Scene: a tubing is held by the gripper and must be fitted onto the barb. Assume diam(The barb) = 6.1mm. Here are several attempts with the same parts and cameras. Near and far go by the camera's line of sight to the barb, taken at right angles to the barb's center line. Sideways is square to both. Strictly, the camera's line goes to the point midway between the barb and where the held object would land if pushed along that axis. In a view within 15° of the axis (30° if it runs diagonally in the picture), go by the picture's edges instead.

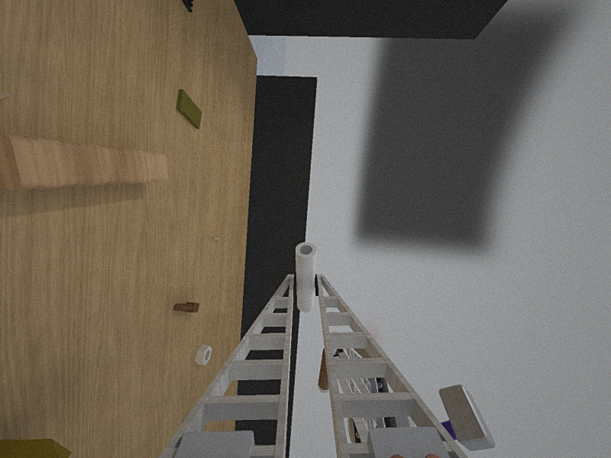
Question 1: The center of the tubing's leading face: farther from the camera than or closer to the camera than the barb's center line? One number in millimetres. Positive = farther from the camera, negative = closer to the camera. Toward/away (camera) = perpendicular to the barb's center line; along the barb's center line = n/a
15.4
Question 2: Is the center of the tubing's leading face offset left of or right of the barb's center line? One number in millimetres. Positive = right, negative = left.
-20.1
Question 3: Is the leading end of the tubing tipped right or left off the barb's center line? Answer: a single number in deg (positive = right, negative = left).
0
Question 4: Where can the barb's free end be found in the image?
(334,335)
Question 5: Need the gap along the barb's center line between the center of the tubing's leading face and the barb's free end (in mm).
2.7

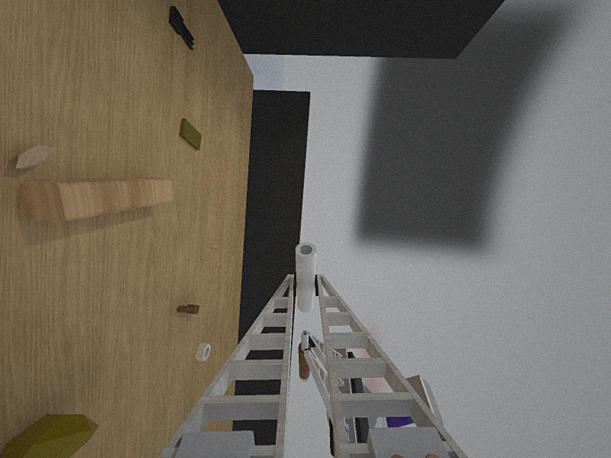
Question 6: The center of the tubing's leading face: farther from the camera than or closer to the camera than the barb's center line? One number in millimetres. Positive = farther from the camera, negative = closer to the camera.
0.0
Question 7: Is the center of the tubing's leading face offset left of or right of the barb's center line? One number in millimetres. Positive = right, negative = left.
0.0
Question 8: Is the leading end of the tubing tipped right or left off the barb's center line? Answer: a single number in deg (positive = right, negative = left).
0
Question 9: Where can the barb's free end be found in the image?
(304,333)
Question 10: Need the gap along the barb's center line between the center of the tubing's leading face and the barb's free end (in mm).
40.8

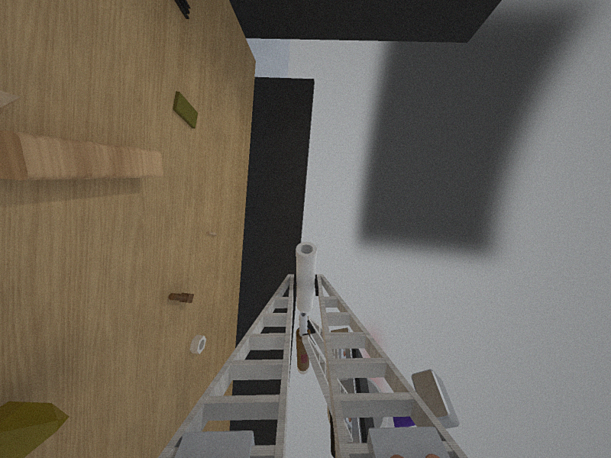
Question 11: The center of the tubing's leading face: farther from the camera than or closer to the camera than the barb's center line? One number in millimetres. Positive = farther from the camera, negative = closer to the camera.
1.7
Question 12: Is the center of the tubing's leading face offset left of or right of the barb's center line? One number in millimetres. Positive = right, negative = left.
1.0
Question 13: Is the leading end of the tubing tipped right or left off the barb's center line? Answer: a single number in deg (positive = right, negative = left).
-1
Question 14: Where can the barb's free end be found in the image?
(303,314)
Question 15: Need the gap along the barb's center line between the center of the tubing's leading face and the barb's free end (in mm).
8.0

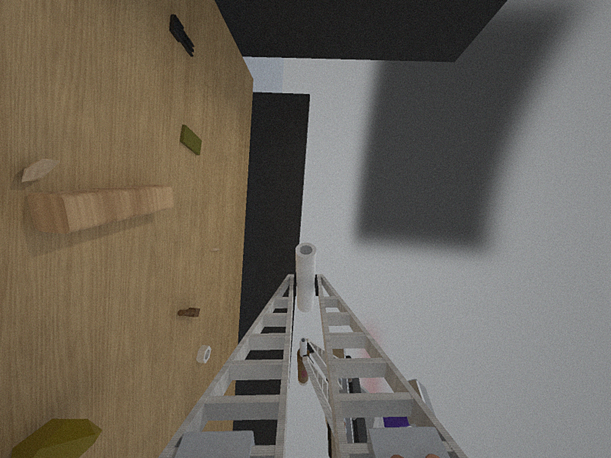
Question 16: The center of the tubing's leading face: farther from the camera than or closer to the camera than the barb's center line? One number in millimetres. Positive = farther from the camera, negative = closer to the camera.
2.0
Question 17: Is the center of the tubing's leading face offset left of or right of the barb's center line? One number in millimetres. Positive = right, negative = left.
1.3
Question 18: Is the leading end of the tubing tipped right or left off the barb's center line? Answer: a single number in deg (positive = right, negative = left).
0
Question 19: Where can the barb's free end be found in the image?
(303,340)
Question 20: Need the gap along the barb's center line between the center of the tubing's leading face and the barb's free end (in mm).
49.7

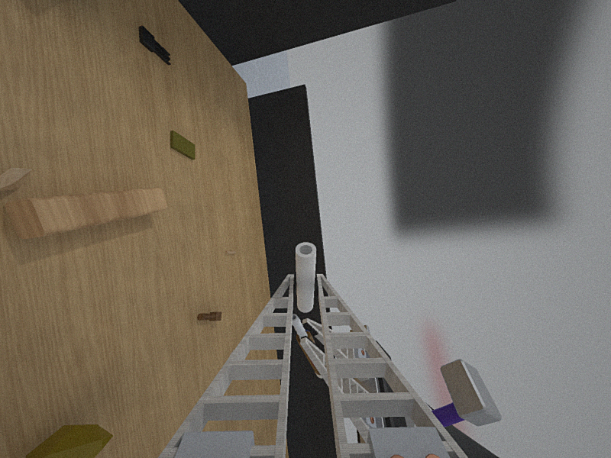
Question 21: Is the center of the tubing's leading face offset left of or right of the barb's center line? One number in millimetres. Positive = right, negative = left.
10.2
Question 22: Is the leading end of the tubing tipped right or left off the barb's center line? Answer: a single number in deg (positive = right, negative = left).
-12
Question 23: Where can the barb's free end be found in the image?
(293,317)
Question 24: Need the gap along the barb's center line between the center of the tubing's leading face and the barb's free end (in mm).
7.4
